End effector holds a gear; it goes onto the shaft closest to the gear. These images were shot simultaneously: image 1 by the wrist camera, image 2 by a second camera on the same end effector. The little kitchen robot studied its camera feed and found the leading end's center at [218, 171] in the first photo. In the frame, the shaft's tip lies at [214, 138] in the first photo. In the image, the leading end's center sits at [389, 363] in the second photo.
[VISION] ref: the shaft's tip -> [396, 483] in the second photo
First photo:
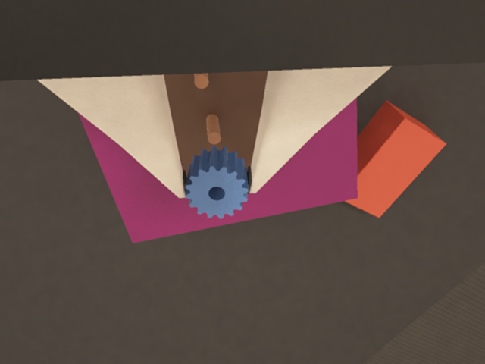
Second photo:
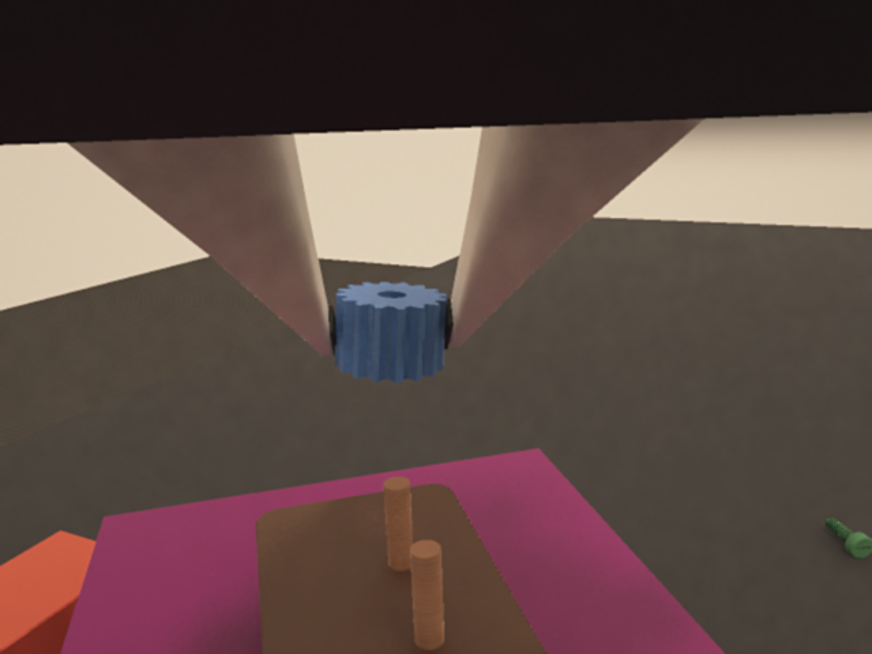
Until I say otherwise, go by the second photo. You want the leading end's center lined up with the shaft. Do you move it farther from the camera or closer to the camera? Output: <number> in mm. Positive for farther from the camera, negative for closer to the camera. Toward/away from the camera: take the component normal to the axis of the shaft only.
-0.8
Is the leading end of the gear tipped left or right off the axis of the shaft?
left
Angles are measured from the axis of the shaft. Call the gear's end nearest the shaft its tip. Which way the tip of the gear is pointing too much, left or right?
It points too much to the left.
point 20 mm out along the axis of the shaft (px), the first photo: [216, 156]
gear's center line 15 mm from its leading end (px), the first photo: [216, 189]
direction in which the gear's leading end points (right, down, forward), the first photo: [-0.02, -0.54, 0.84]
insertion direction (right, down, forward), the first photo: [-0.11, -0.54, 0.83]
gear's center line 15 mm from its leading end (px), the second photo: [391, 305]
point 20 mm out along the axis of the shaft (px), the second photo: [392, 412]
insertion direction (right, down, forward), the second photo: [0.03, 0.95, 0.29]
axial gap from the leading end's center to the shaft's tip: 32.8 mm
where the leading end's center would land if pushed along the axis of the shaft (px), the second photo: [396, 481]
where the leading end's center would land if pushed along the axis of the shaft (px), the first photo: [214, 139]
